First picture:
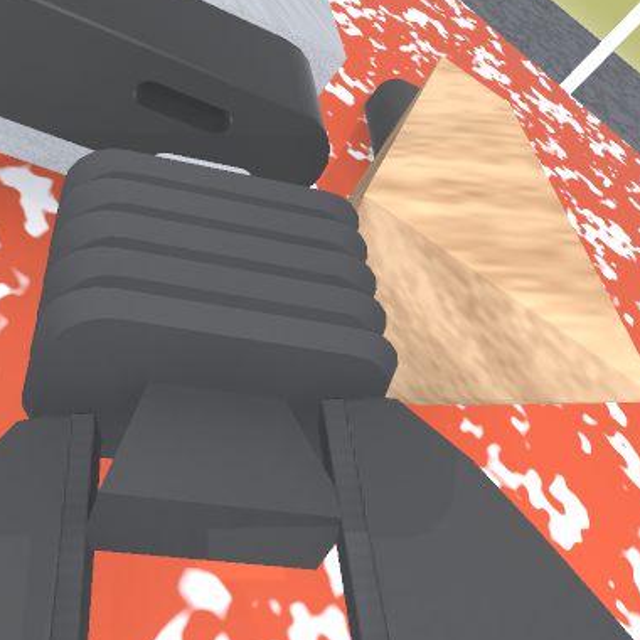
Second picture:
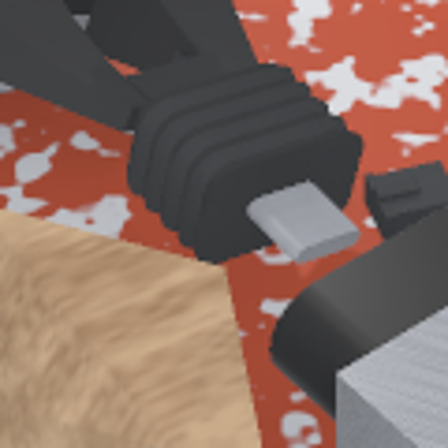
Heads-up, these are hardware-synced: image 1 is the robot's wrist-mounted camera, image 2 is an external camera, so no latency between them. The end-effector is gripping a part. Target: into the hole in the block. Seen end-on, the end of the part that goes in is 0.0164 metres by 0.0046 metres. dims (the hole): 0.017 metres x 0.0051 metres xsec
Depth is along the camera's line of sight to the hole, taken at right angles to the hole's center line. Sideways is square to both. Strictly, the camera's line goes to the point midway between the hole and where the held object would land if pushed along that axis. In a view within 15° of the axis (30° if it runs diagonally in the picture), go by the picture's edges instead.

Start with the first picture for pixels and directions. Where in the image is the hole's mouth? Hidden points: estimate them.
[183, 108]

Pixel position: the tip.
[200, 172]

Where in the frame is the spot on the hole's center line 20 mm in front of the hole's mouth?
[185, 193]

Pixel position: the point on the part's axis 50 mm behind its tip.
[213, 475]

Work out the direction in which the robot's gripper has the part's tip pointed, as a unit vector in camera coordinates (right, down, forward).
[-0.06, -0.62, 0.79]

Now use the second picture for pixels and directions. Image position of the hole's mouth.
[383, 269]

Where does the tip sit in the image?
[328, 247]

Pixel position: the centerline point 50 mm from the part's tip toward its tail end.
[181, 99]

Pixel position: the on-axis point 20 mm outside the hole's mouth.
[317, 213]

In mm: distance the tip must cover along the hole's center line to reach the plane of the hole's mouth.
12.4 mm

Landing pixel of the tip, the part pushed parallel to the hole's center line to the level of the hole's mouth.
[369, 282]

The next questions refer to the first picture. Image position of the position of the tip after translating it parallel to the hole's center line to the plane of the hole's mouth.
[198, 121]

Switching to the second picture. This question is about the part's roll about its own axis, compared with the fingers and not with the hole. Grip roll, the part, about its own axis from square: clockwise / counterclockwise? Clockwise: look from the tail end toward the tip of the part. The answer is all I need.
clockwise

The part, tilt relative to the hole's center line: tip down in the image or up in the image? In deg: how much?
down, 4°

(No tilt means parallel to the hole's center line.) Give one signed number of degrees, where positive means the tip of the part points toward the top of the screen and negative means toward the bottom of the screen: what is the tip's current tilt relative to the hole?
-4

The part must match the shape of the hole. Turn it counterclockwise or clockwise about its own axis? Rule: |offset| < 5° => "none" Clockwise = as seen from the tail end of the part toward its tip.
clockwise

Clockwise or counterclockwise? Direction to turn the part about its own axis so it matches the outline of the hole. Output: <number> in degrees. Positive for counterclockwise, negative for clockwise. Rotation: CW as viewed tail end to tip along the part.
-12

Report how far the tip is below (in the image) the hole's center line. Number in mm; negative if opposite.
3.5

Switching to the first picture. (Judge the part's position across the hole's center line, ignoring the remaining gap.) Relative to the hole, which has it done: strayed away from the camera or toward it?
away

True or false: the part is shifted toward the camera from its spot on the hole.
False
